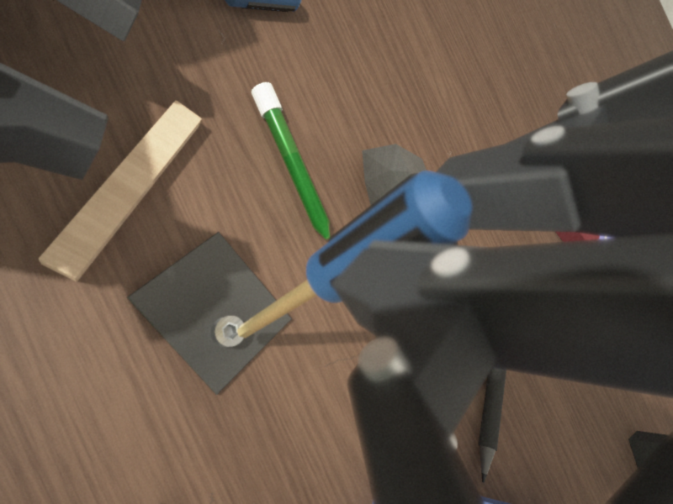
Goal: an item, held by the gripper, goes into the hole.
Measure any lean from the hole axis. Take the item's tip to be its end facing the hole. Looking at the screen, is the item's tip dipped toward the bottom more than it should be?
Yes
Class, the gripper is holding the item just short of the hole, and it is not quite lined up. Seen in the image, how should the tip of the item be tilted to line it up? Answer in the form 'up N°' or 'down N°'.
up 9°
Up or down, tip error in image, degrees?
Down 9°
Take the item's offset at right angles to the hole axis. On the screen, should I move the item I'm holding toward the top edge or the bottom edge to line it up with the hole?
top
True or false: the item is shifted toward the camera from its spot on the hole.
False
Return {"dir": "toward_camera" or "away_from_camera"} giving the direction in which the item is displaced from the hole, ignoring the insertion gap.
{"dir": "away_from_camera"}
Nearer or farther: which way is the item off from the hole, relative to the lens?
Farther
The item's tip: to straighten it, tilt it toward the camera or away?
Away, by 5°.
